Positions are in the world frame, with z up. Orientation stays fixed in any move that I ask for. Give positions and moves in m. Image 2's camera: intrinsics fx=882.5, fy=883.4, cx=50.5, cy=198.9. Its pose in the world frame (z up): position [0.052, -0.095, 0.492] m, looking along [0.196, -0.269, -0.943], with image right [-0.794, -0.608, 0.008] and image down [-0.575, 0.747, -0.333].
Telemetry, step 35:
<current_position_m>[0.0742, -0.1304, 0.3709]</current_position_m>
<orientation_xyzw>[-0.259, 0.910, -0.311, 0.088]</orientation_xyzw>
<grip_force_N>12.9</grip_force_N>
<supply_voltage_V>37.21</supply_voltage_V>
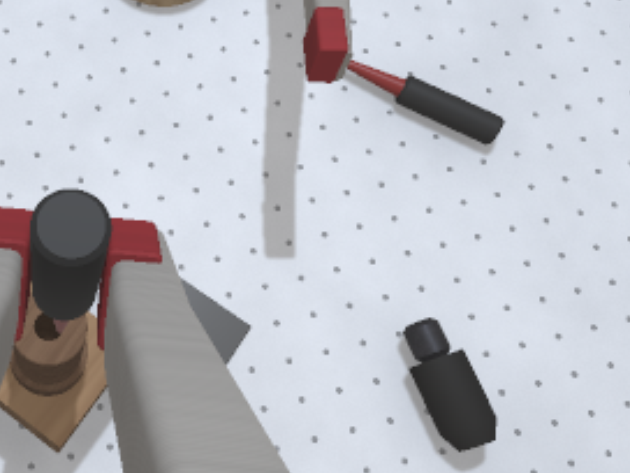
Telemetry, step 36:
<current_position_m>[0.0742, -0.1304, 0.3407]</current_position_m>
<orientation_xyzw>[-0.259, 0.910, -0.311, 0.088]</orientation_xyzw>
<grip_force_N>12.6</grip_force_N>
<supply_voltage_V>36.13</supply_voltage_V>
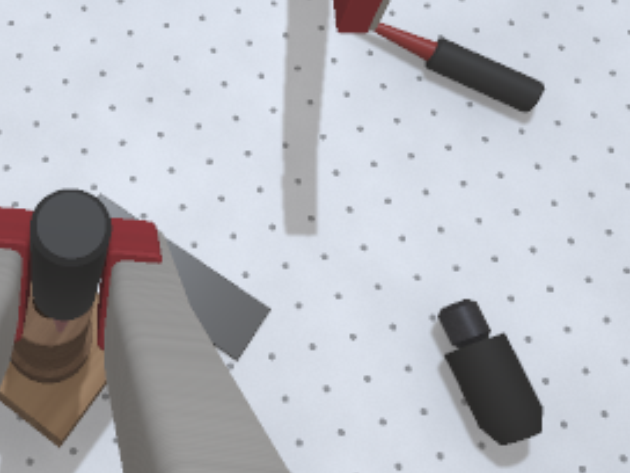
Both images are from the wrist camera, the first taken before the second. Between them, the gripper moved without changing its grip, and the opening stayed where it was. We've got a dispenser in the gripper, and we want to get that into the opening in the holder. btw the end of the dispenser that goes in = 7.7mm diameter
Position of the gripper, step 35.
[0.0742, -0.1304, 0.3709]
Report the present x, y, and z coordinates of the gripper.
[0.0742, -0.1304, 0.3407]
